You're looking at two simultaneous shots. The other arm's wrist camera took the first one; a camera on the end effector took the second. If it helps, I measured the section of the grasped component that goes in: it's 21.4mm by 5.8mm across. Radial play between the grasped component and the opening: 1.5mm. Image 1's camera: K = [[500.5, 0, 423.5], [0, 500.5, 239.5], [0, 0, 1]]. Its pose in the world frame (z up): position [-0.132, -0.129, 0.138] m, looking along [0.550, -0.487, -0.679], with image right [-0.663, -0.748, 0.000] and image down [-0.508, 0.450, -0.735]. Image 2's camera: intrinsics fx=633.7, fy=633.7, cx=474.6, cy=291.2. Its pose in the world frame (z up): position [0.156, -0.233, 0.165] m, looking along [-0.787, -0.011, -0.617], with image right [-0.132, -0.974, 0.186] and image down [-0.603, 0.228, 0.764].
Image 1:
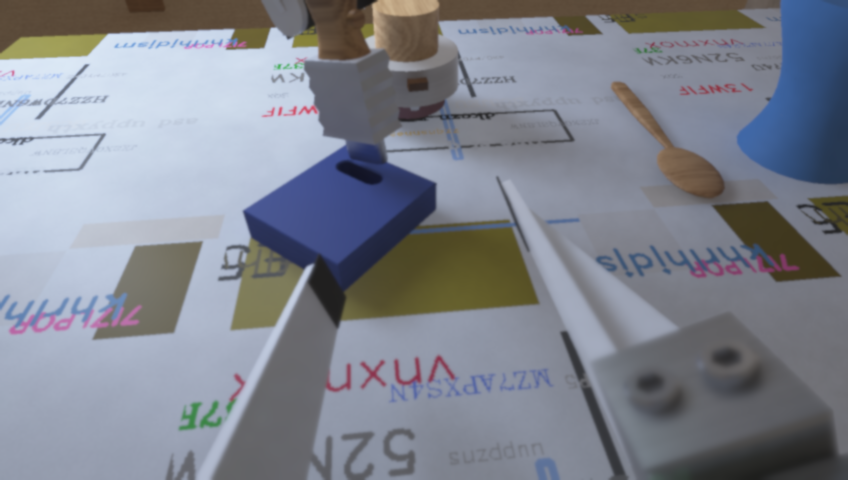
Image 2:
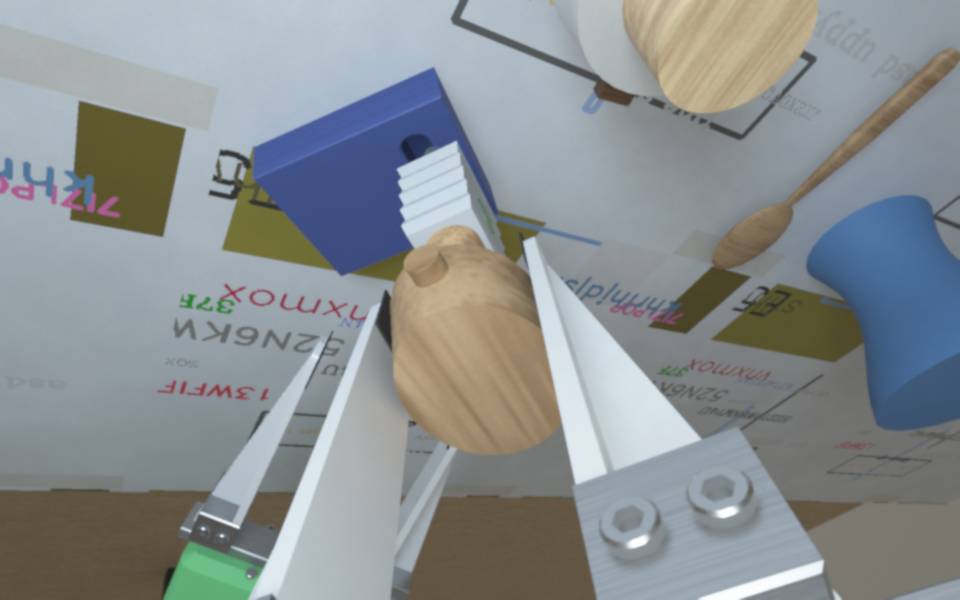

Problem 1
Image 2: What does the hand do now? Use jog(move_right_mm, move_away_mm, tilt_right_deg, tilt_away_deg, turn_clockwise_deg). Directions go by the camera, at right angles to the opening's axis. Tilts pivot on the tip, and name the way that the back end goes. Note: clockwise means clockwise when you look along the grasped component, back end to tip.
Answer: jog(-5.0, -0.7, 1, 11, 2)
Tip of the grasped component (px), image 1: (368, 159)
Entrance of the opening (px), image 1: (359, 171)
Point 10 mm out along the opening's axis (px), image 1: (357, 152)
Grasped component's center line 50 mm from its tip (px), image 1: (341, 43)
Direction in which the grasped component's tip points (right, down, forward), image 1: [0.15, 0.81, 0.57]
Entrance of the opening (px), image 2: (426, 165)
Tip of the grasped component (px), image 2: (444, 173)
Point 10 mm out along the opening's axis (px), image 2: (430, 186)
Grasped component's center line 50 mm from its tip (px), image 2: (463, 272)
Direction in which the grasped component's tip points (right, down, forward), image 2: [-0.13, -0.64, 0.76]
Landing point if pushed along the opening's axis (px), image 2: (442, 163)
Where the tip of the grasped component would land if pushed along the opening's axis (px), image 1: (369, 168)

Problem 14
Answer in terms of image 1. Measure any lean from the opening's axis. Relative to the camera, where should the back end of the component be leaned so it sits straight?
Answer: Toward the camera

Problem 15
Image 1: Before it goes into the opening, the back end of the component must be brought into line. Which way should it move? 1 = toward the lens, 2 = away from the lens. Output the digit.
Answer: 1

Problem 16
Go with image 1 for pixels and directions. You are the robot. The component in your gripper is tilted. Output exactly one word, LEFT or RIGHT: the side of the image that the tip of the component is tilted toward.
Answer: RIGHT

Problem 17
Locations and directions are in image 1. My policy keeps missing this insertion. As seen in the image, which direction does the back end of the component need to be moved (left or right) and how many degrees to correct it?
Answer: Right, 7 degrees
